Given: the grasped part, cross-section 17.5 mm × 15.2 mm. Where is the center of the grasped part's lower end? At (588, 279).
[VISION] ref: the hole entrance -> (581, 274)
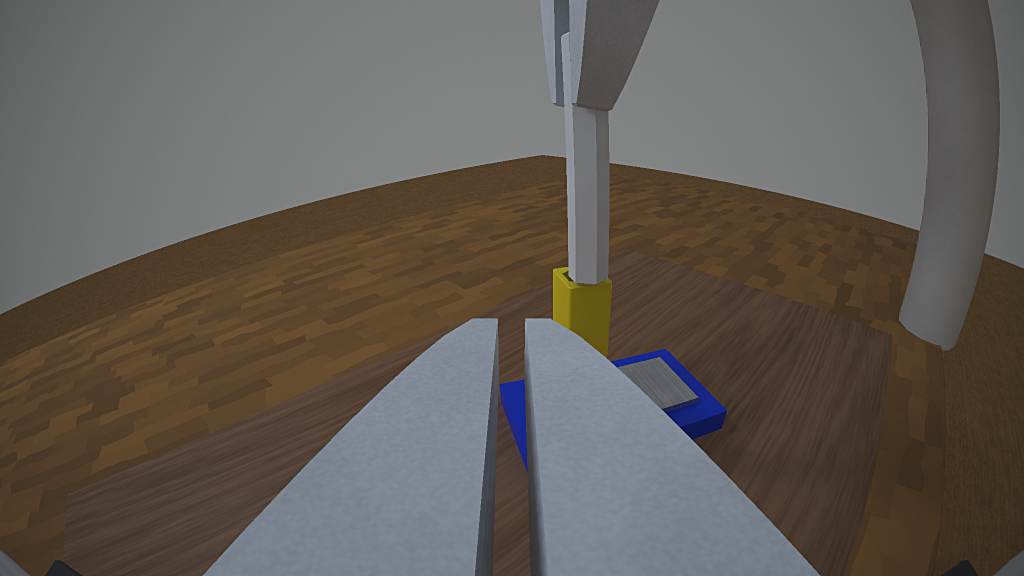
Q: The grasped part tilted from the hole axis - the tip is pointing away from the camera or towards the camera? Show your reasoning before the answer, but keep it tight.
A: If it were straight, the grasped part would be seen about 66° from end-on
It's seen about 68° from end-on
Its top leans 68 - 66 = 2° away from the camera, so its tip points towards the camera
Answer: towards
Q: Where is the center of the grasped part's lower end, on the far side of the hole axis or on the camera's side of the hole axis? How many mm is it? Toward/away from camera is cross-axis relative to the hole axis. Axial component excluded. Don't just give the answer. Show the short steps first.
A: Tip at (588, 279), hole at (581, 274)
Gap along the axis ≈ 1.3 mm
Pushed straight in, it lands at (588, 282)
Its miss has a component of 6.9 px towards the camera
Scale that way ≈ 0.9 px/mm
Offset = 6.9 / 0.9 = 7.7 mm
Answer: 7.7 mm to the camera's side
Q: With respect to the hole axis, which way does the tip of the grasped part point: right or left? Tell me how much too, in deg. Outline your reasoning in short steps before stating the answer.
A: Tip at (588, 279)
50 mm back along its center line: (587, 164)
If it were straight, that would be at (589, 164)
The difference has a component of 1.8 px left
At about 2.49 px/mm, that's 1.8 / 2.49 = 0.7 mm
Its top leans asin(0.7 / 50) = 1° that way, so its tip points right
Answer: 1 degree right
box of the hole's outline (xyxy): [562, 267, 600, 282]
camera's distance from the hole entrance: 19.6 cm
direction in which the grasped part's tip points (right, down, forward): [0.06, 0.92, 0.39]
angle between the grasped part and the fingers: 10 degrees
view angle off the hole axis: 67 degrees
